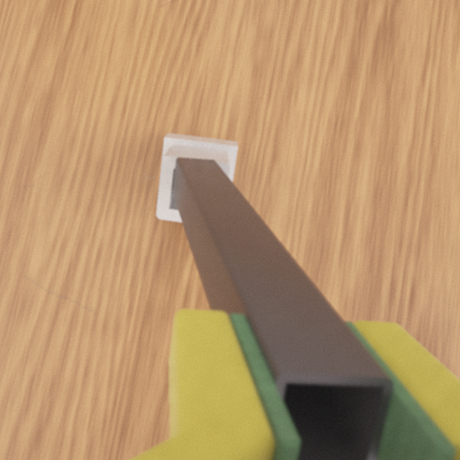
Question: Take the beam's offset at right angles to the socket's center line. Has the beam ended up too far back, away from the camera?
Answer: No

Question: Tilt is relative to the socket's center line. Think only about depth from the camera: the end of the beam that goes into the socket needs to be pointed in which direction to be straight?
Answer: Toward the camera

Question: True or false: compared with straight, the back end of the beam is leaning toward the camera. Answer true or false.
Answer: true

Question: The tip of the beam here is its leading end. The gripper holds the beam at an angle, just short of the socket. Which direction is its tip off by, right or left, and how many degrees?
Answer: Left, 10.9 degrees
